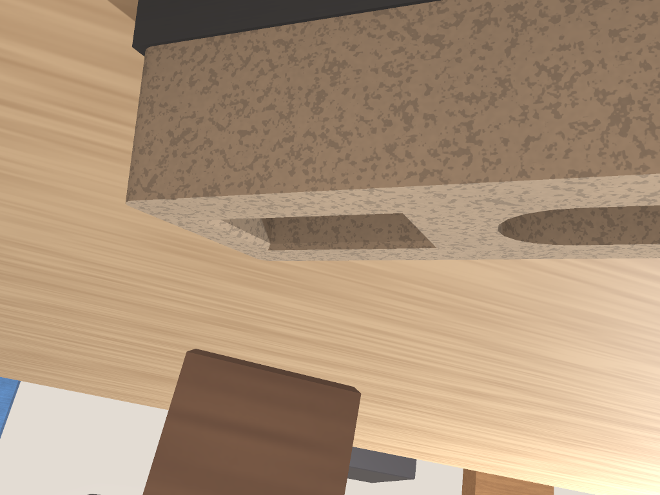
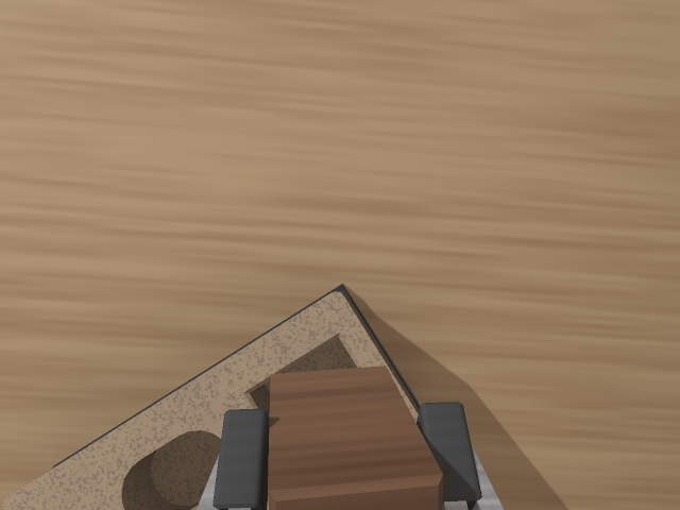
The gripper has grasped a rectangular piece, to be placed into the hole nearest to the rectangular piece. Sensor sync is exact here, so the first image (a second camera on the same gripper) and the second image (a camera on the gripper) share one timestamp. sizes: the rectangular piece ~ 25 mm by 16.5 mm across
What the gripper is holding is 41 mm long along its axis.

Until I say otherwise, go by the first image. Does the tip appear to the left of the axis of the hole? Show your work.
Tip at [270, 380], hole at [324, 234]
Gap along the axis ≈ 22.5 mm
Pushed straight in, it lands at [281, 235]
Its miss has a component of 42.5 px to the left
Scale that way ≈ 6.4 px/mm
Offset = 42.5 / 6.4 = 6.6 mm
So: Yes

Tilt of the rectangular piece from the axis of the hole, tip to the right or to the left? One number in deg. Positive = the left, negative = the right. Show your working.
Tip at [270, 380]
10 mm back along its center line: [254, 447]
If it were straight, that would be at [264, 449]
The difference has a component of 9.8 px to the left
At about 6.87 px/mm, that's 9.8 / 6.87 = 1.4 mm
Its back end leans asin(1.4 / 10) = 8° that way, so its tip points to the right
So: -8

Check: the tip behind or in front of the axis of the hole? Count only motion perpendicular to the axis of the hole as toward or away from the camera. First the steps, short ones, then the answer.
The first image: tip at [270, 380], hole at [324, 234]
The second image: tip at [329, 403], hole at [313, 398]
Let g be the gap along the axis, d the offset away from the first image's camera, and s the offset to the right in the first image
s ≈ -6.6 mm
In the first image it looks 22.5 mm out along the axis: 0.98 g + 0.22 d + 0.01 s = 22.5
In the second image it looks -0.9 mm out along the axis: 0.23 g - 0.79 d + 0.57 s = -0.9
Solving: g = 22.4 mm, d = 2.9 mm
So: Behind

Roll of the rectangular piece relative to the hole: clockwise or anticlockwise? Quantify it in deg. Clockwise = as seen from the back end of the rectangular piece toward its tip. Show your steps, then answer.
Across its tip, its midline runs from [195, 362] to [343, 398]
Matched to the hole, that would run from [205, 374] to [341, 386]
So it's rolled about 30° clockwise
So: Clockwise, 30°

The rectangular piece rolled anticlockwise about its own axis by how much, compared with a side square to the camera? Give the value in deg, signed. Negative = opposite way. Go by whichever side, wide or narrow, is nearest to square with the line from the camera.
-3

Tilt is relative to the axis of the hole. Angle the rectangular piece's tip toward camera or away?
toward

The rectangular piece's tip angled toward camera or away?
away
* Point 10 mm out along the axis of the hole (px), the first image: [320, 299]
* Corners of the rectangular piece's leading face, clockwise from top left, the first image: [195, 348], [354, 386], [334, 407], [195, 374]
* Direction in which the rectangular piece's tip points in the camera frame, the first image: [0.19, -0.87, 0.46]
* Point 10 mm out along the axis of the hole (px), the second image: [308, 407]
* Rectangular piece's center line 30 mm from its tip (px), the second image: [348, 489]
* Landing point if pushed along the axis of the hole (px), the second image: [336, 384]
